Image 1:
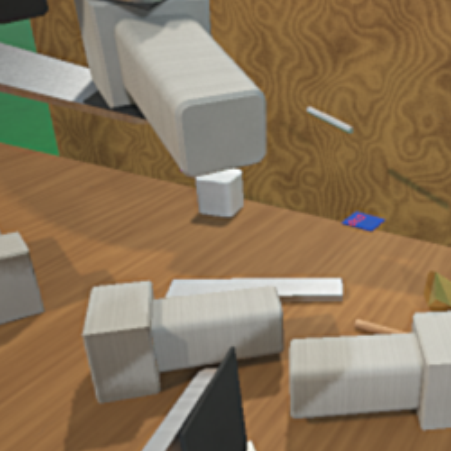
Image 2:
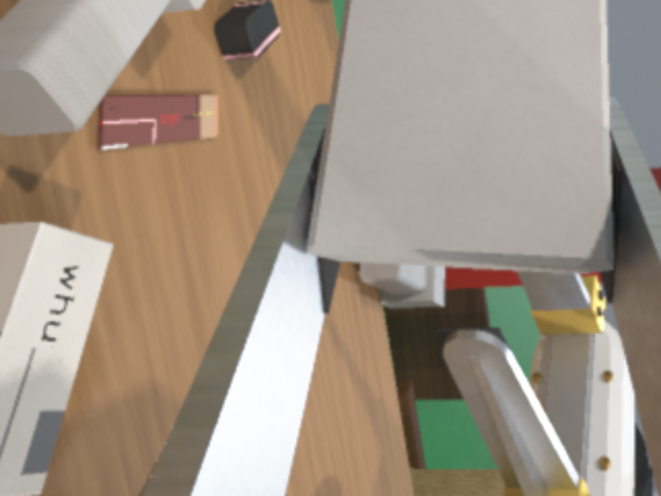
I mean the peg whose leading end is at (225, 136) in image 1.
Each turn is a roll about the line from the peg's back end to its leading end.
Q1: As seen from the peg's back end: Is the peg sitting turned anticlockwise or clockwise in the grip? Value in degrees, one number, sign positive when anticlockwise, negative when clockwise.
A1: -4
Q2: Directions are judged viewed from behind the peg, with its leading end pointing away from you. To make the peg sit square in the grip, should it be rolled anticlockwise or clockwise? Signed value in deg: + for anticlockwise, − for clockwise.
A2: 4
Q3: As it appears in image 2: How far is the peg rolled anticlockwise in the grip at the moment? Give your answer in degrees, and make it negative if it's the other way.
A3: -4
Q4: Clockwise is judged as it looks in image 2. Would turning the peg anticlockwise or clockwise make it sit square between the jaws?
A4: anticlockwise
